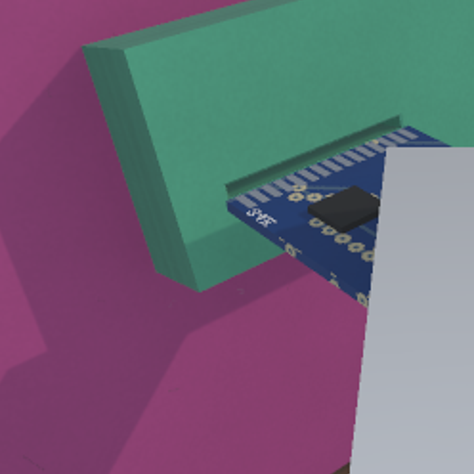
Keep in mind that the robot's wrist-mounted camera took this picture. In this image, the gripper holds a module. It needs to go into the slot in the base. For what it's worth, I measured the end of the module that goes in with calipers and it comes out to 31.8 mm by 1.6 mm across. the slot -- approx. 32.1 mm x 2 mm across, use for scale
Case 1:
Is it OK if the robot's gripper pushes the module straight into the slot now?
No. Tilt the module's rear end 12 degrees up in the image and 7 degrees towards the camera, pivoting on its leading end. Shift the module 1.4 mm up in the image and 4.2 mm away from the camera. Then slide it straight in.
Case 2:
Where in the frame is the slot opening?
[320, 154]
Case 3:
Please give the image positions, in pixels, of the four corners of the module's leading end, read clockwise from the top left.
[225, 200], [407, 125], [407, 134], [226, 210]
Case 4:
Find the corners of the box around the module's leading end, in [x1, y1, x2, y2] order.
[225, 125, 407, 210]
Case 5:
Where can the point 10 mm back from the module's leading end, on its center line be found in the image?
[368, 190]
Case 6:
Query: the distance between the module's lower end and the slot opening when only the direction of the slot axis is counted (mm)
7.0 mm
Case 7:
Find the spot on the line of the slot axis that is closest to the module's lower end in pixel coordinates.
[348, 160]
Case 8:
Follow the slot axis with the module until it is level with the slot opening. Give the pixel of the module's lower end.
[295, 158]
